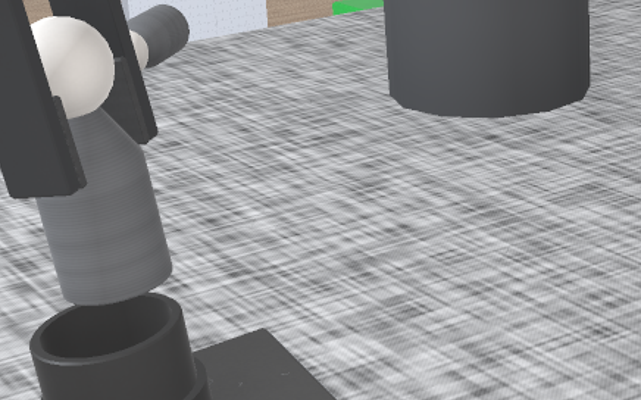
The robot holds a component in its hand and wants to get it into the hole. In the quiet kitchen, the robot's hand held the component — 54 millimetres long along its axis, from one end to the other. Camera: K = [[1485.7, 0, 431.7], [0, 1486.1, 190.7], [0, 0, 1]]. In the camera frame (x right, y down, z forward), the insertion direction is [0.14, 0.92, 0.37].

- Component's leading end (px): (118, 283)
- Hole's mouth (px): (105, 325)
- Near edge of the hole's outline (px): (112, 353)
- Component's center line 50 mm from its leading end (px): (52, 38)
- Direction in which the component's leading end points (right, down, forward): [0.18, 0.93, 0.32]
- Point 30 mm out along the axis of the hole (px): (71, 189)
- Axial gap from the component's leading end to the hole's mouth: 11 mm
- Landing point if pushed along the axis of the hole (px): (131, 333)
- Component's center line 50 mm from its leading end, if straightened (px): (58, 39)

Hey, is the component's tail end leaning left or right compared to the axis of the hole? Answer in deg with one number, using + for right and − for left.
-1

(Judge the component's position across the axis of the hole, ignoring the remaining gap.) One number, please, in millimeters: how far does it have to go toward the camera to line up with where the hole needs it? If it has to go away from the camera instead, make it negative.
-7 mm

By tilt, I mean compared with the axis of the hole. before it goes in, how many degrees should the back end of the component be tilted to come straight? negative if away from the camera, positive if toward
+3°
